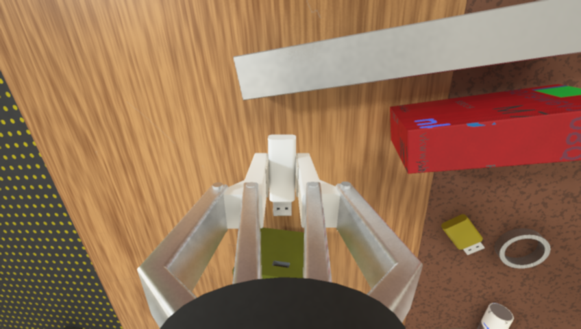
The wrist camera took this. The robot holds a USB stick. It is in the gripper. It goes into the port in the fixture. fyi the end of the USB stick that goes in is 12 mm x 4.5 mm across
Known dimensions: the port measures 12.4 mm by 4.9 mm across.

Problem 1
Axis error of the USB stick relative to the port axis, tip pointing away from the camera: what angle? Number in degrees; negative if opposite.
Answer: 0
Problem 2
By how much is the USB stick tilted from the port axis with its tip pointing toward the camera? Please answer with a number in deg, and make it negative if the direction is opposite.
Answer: 0
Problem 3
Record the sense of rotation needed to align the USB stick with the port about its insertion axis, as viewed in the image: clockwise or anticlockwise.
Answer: clockwise
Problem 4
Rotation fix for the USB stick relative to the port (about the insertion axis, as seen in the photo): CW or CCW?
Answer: CW
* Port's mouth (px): [281, 264]
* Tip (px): [282, 213]
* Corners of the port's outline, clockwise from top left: [273, 260], [290, 262], [288, 267], [271, 265]
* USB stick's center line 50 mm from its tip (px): [282, 142]
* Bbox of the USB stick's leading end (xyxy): [273, 211, 291, 216]
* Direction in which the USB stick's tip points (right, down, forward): [-0.01, 0.91, 0.42]
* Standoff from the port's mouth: 43.7 mm
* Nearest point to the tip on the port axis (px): [280, 214]
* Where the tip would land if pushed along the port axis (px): [282, 263]
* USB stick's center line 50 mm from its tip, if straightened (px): [282, 142]
